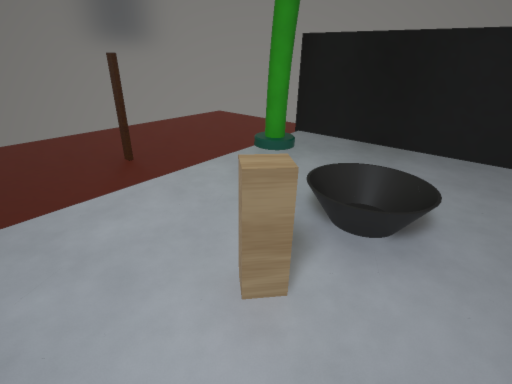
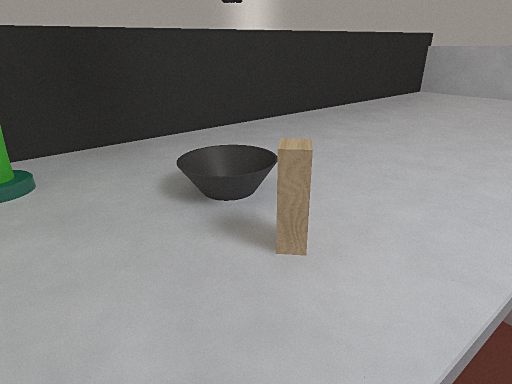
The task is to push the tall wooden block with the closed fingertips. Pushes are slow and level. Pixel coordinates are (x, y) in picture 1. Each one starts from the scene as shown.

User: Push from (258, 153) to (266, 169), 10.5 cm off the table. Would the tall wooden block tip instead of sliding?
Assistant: Yes

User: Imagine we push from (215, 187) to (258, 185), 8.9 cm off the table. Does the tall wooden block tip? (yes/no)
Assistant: yes
